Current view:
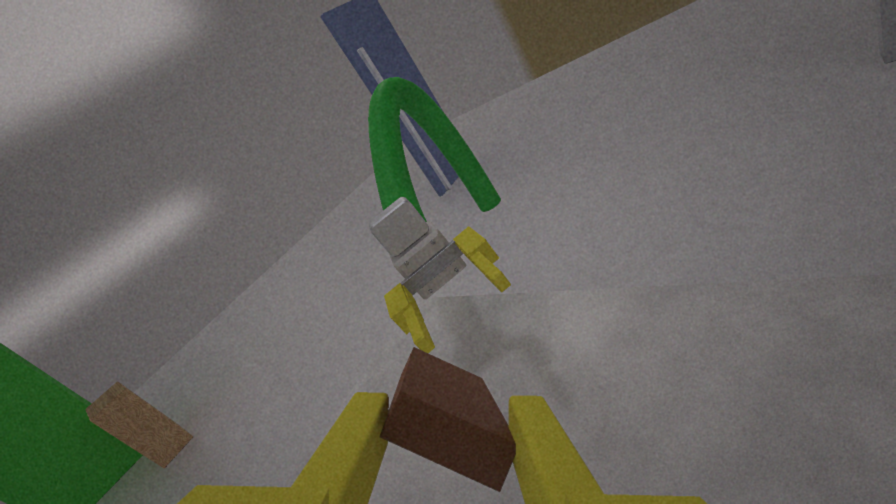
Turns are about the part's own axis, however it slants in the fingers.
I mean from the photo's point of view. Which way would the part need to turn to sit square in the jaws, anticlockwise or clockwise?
Anticlockwise

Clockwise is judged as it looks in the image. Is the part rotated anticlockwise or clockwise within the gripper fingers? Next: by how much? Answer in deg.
Clockwise, 23 degrees

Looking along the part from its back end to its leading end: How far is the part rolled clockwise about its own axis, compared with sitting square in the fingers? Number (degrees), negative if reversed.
23

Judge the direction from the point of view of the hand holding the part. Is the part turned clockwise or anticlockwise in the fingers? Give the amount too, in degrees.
Clockwise, 23 degrees
